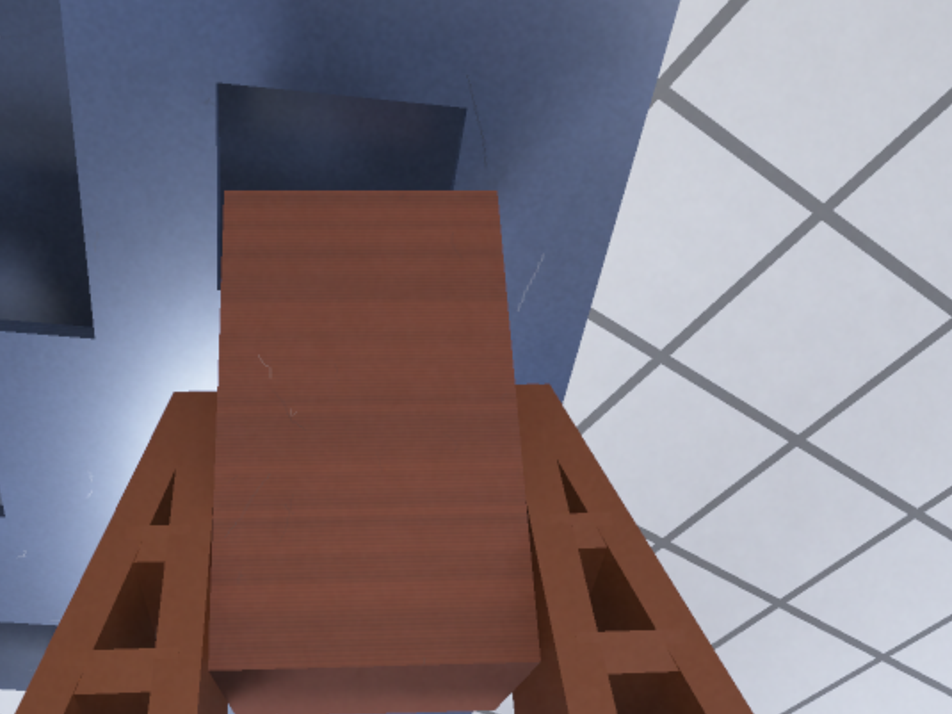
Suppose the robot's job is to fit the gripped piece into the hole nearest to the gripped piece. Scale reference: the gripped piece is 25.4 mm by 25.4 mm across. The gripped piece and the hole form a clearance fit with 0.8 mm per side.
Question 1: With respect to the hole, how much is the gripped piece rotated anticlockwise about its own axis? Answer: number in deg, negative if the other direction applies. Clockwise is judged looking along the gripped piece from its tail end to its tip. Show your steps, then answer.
Across its tip, its midline runs from (236, 264) to (480, 263)
Matched to the hole, that would run from (235, 259) to (479, 267)
So it's rolled about 4° anticlockwise
=> 4
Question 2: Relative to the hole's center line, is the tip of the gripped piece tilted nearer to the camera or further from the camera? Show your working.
Tip at (359, 263)
30 mm back along its center line: (366, 541)
If it were straight, that would be at (351, 468)
The difference has a component of 94.0 px further from the camera
At about 7.78 px/mm, that's 94.0 / 7.78 = 12.1 mm
Its tail end leans asin(12.1 / 30) = 24° that way, so its tip points nearer to the camera
=> nearer
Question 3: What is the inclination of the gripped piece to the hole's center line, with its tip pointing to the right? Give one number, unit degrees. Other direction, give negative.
-4
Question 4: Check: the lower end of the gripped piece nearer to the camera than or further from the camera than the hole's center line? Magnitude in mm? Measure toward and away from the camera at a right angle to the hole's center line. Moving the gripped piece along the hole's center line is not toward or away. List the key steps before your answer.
Tip at (359, 263), hole at (333, 205)
Gap along the axis ≈ 14.8 mm
Pushed straight in, it lands at (361, 190)
Its miss has a component of 16.0 px nearer to the camera
Scale that way ≈ 7.64 px/mm
Offset = 16.0 / 7.64 = 2.1 mm
=> nearer, 2.1 mm
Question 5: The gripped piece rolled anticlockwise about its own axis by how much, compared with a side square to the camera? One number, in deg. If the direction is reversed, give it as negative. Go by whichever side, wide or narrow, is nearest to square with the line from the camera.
-2
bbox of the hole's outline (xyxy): [216, 82, 467, 308]
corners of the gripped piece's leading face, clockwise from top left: (224, 190), (497, 190), (466, 321), (246, 323)
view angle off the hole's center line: 31 degrees
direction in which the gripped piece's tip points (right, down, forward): [-0.04, -0.92, 0.40]
